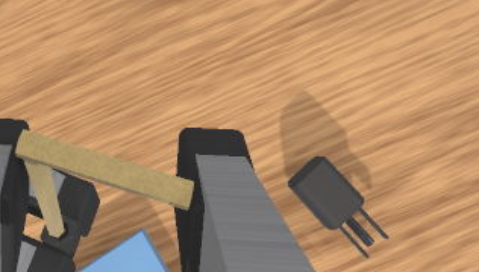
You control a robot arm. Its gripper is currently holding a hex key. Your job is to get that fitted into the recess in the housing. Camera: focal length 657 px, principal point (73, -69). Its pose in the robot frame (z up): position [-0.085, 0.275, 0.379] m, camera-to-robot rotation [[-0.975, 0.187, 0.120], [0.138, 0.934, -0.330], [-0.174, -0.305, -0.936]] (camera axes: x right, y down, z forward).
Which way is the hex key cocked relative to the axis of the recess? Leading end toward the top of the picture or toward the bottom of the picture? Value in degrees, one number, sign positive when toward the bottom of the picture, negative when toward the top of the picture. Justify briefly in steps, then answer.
Leading end at (56, 228)
50 mm back along its center line: (41, 176)
If it were straight, that would be at (41, 176)
The difference has a component of 0.0 px toward the top of the picture
At about 6.04 px/mm, that's 0.0 / 6.04 = 0.0 mm
Its tail end leans asin(0.0 / 50) = 0° that way
Final answer: 0

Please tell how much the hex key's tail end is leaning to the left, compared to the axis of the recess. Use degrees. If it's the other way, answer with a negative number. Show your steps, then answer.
Leading end at (56, 228)
50 mm back along its center line: (41, 176)
If it were straight, that would be at (41, 176)
The difference has a component of 0.1 px to the right
At about 5.79 px/mm, that's 0.1 / 5.79 = 0.0 mm
Its tail end leans asin(0.0 / 50) = 0° that way
Final answer: 0

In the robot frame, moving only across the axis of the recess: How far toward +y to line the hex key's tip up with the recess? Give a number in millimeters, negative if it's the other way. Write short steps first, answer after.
Move to the right ≈ 0.6 mm, along [-0.98, 0.13, -0.15]
Move toward the bottom of the picture ≈ -0.2 mm, along [0.09, 0.96, 0.26]
y: 0.6 × 0.13 + -0.2 × 0.96 = -0.1 mm
Final answer: -0.1

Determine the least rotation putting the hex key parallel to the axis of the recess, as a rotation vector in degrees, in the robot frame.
[0, 0, 0]

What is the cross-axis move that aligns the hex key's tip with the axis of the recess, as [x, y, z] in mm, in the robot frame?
[-0.6, -0.1, -0.1]

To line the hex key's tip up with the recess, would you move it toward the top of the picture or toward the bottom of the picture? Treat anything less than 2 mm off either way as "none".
none
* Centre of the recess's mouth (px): (59, 230)
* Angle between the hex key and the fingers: 51°
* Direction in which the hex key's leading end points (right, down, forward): [0.03, 0.55, 0.83]
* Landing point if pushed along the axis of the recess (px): (56, 230)
